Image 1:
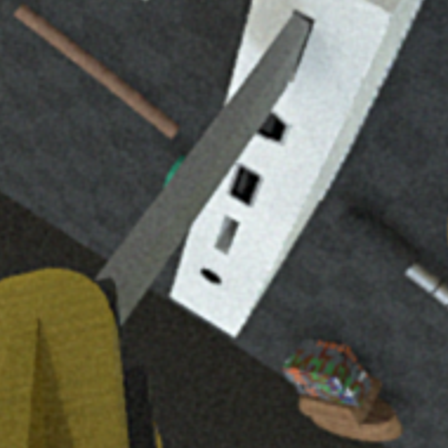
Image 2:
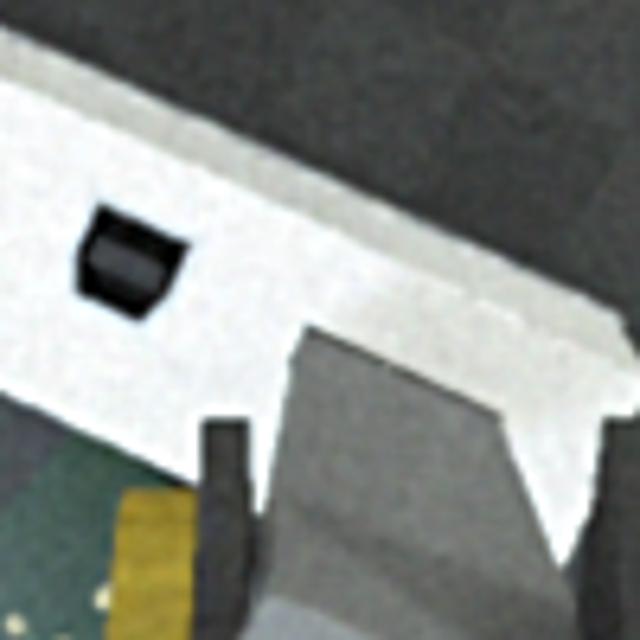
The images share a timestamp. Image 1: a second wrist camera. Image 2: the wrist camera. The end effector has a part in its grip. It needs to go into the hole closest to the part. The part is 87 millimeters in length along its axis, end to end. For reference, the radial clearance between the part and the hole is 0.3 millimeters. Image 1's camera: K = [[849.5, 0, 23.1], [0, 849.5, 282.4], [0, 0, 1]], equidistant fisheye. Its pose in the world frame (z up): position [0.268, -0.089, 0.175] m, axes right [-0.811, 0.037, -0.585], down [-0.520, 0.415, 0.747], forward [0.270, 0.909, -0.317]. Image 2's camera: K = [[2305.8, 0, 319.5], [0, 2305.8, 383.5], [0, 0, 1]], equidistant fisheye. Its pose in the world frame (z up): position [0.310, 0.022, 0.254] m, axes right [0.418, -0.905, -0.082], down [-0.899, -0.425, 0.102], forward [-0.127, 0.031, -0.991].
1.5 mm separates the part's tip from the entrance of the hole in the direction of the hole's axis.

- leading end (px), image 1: (290, 52)
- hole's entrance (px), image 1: (293, 47)
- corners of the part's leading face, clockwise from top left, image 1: (293, 13), (311, 22), (286, 88), (270, 79)
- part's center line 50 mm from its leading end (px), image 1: (145, 253)
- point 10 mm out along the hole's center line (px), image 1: (268, 82)
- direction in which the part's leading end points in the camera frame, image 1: [0.58, -0.72, 0.39]
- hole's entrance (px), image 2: (394, 391)
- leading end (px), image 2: (394, 394)
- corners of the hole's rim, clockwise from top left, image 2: (305, 321), (505, 415), (483, 461), (283, 368)
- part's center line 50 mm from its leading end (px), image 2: (411, 524)
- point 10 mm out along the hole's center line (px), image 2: (387, 405)
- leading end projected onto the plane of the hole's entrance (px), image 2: (395, 392)
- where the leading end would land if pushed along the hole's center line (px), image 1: (293, 47)
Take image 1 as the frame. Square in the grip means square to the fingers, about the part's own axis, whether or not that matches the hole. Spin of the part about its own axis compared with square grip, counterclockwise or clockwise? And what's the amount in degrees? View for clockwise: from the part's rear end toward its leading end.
clockwise, 24.7°
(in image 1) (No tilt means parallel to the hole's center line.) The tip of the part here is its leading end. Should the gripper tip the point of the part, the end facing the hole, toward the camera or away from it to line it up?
Toward the camera
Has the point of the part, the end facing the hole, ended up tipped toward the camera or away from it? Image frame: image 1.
Away from it
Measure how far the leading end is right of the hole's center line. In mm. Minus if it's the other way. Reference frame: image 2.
0.1
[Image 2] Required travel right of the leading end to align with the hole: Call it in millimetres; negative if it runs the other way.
-0.1
